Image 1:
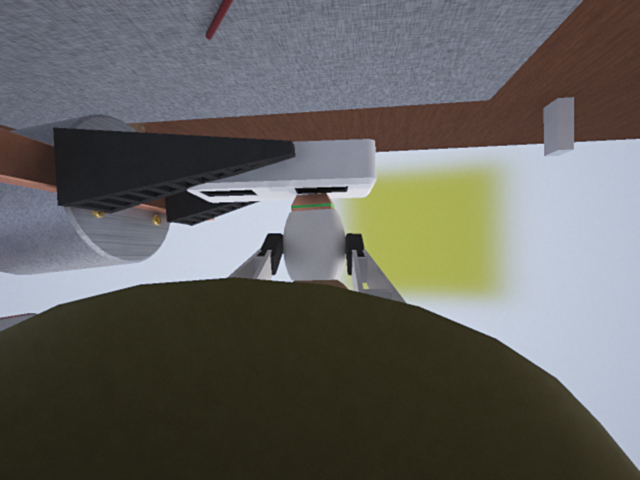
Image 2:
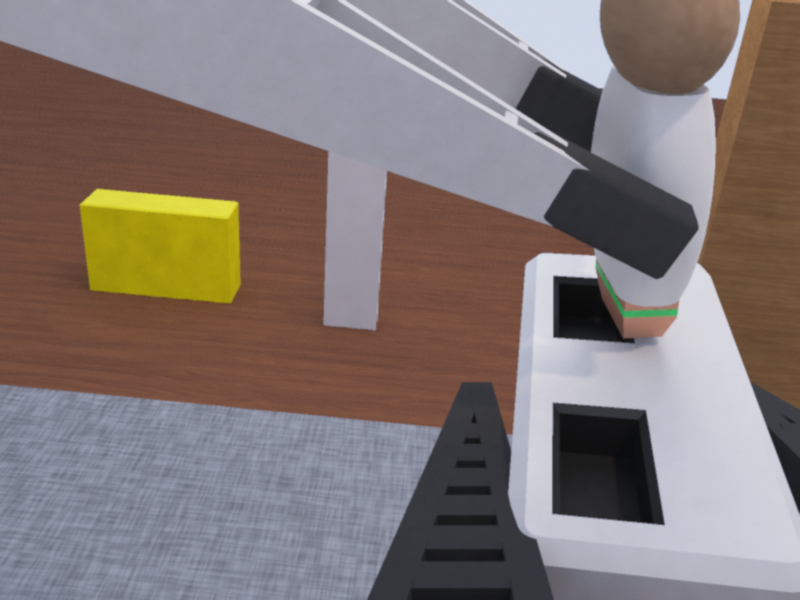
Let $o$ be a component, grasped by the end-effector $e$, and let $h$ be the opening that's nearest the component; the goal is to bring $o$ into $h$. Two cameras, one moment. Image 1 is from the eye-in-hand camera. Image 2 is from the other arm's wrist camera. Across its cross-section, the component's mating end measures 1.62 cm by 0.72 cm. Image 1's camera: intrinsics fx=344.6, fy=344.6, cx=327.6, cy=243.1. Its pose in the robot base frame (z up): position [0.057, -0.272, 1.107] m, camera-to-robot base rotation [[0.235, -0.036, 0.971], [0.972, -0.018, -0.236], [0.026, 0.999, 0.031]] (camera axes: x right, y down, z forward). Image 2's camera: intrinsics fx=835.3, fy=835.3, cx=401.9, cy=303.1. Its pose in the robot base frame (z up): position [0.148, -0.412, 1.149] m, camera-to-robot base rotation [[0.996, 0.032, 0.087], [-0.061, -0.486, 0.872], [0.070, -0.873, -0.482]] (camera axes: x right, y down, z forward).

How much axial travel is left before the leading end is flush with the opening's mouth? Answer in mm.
1 mm
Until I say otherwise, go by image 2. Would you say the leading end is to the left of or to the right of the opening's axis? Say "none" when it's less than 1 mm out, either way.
right
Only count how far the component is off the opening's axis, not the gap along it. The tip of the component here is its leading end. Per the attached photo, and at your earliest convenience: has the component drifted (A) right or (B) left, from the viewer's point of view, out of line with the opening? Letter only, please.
A
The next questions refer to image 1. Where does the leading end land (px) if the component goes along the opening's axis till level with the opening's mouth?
(312,193)
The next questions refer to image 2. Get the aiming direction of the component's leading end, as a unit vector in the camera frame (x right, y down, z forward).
[0.03, 0.89, 0.46]
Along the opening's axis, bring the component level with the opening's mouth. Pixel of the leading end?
(630,321)
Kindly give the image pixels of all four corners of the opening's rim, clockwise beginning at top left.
(558,278), (619,281), (628,339), (559,335)
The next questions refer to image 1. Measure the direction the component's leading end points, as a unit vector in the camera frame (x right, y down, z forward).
[-0.03, -1.00, 0.07]
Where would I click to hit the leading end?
(312,195)
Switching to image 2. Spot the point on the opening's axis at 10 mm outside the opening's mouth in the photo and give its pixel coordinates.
(597,245)
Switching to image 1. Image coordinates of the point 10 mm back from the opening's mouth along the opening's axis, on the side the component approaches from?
(322,215)
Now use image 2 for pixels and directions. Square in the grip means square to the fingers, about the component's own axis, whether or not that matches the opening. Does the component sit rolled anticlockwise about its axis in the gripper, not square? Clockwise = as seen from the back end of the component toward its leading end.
yes
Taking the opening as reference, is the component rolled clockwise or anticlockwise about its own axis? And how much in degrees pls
11° anticlockwise
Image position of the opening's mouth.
(591,306)
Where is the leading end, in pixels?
(630,316)
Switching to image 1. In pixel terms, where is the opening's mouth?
(321,190)
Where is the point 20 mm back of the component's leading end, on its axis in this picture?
(314,244)
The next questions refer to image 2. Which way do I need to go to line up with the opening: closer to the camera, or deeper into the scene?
Deeper into the scene.
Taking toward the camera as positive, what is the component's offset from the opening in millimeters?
3 mm
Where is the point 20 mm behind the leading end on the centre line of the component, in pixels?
(645,184)
